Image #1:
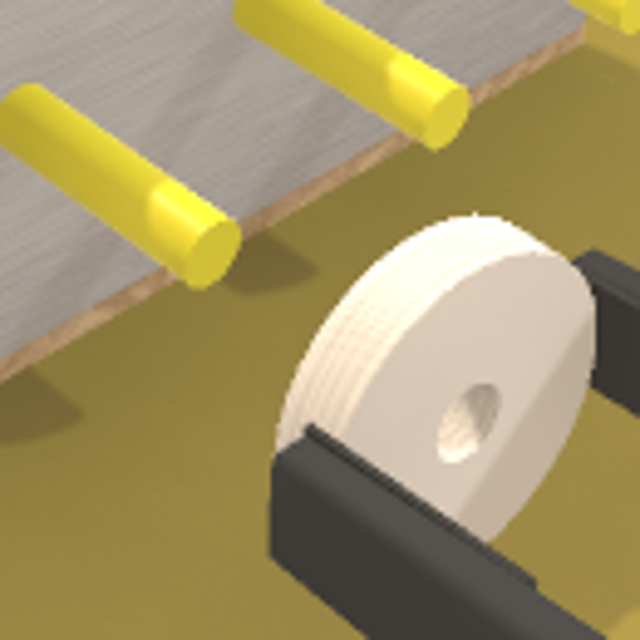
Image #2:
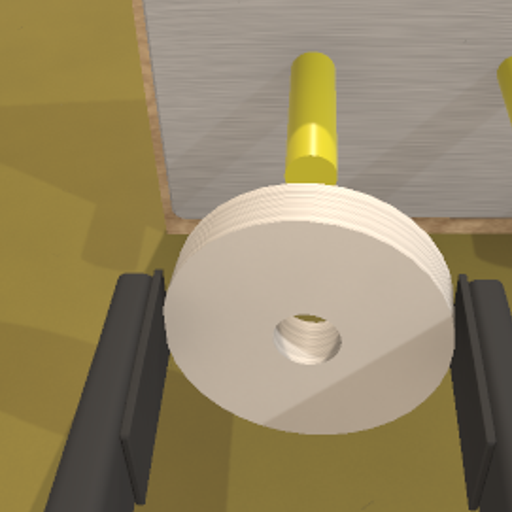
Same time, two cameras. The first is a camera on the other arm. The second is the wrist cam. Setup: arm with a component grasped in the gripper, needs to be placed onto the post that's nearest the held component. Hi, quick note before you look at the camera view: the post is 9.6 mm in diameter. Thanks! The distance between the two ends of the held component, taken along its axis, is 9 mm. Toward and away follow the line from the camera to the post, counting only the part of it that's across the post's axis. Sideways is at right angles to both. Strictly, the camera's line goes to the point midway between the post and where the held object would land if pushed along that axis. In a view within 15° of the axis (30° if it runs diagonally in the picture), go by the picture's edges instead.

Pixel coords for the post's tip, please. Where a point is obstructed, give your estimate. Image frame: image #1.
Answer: x=213, y=254
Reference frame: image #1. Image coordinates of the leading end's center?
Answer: x=412, y=381
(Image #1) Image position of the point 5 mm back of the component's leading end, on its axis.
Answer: x=442, y=403
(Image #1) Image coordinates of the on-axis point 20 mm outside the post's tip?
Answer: x=328, y=337
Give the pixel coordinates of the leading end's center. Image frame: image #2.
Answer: x=313, y=298
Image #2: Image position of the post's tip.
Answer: x=311, y=176
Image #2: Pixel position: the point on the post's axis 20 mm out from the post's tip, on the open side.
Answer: x=309, y=250
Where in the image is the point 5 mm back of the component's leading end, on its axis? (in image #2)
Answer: x=309, y=320
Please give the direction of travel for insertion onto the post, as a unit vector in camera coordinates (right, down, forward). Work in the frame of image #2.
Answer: [0.01, -0.70, 0.71]
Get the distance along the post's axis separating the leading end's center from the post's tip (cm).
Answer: 3.27
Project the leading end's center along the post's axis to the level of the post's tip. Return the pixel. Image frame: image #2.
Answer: x=314, y=169
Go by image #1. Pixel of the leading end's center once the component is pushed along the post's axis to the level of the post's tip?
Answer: x=217, y=241
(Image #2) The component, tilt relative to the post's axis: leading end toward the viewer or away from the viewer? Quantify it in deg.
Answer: 4° away
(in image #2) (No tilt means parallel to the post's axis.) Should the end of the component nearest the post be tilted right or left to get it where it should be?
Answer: left
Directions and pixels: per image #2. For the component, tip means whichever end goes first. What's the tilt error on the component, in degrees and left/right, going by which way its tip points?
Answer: 5° right
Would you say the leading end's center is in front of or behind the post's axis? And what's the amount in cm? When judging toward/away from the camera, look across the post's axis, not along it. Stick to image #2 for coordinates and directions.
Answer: 0.17 cm in front
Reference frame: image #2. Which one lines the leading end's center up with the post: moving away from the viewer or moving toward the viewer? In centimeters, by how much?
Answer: 0.17 cm away
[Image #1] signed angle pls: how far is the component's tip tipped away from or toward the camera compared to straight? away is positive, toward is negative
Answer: +6°
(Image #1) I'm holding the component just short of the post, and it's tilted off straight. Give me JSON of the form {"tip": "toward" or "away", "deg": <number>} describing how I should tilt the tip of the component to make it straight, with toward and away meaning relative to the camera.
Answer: {"tip": "toward", "deg": 6}
